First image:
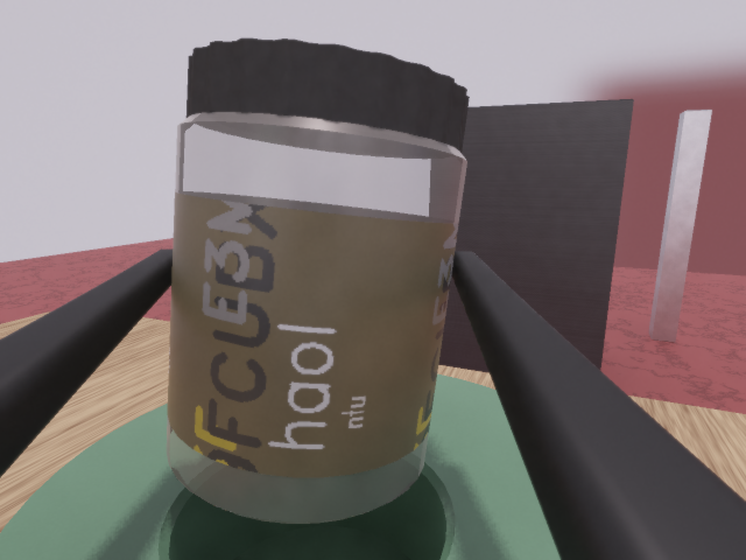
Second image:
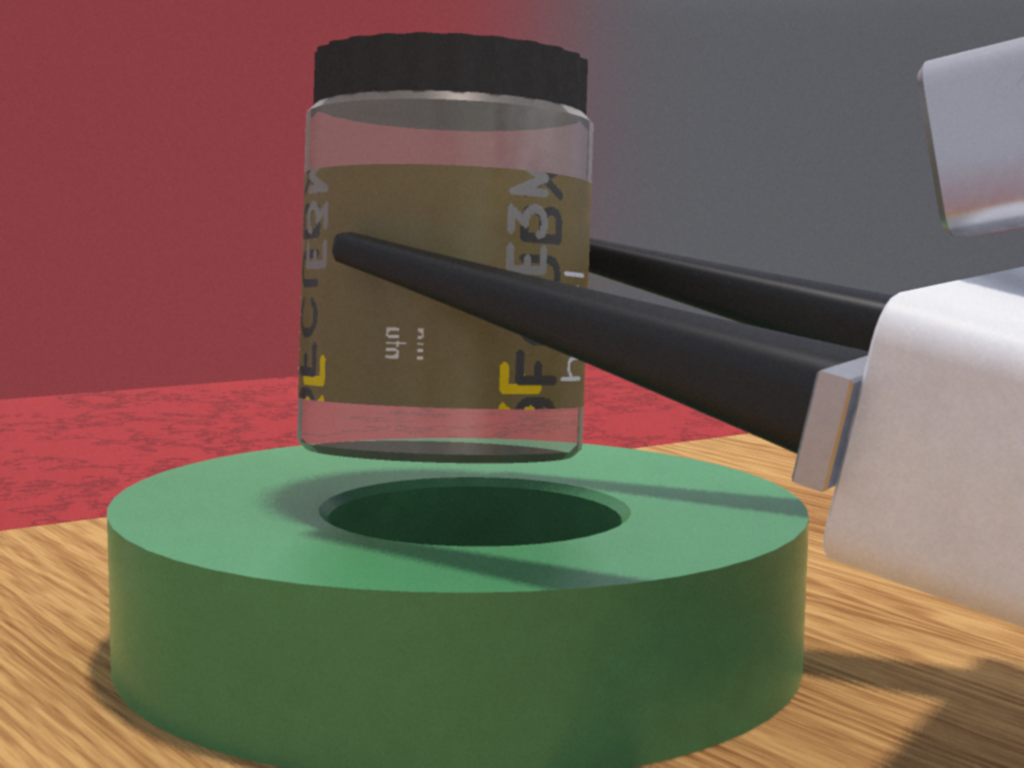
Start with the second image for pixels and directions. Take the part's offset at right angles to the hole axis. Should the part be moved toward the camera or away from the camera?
toward the camera
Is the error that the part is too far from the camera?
Yes
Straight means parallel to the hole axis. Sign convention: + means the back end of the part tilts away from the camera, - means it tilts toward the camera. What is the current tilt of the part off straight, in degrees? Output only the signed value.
+6.0
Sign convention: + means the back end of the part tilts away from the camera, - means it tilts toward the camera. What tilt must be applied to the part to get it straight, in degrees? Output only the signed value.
-6.0
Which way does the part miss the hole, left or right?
left
